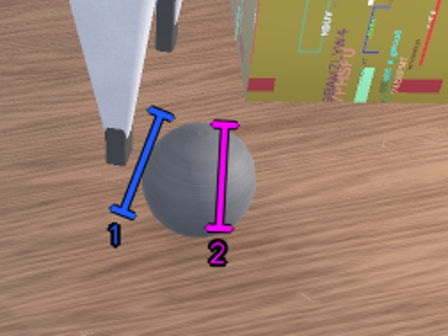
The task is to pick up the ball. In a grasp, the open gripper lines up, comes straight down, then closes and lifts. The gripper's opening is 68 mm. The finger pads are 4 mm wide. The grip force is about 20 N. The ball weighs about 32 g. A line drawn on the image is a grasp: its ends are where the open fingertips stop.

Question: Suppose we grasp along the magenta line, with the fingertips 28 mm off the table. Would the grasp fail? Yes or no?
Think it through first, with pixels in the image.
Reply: Open fingertips: (219, 228) and (224, 124)
Way in: clear.
The fingers overlap it by 18 mm from their tips.
Width at the pads: 42 mm
Once gripped, the pads press on it about 20° from head-on.
Weight: about 32 g
Center of mass: (198, 180), 9 mm horizontally from the middle of where it's gripped
The pads can hold that.
Answer: No
